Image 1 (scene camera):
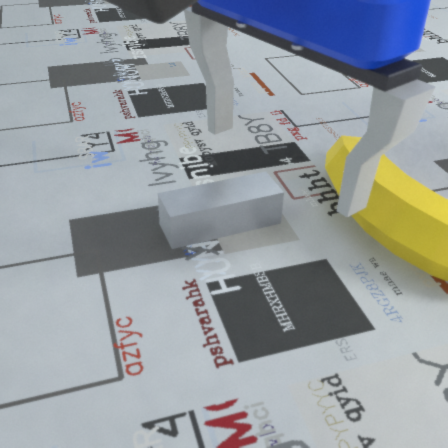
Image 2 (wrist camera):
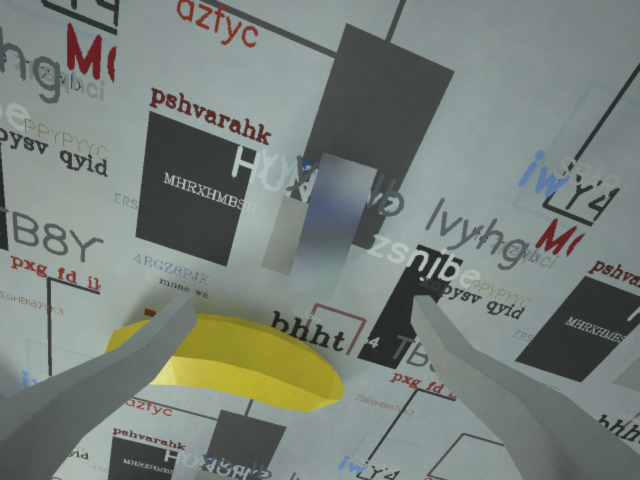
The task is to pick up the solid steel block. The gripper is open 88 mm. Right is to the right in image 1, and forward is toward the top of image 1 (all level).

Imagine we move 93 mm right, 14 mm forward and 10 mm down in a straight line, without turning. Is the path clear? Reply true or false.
false
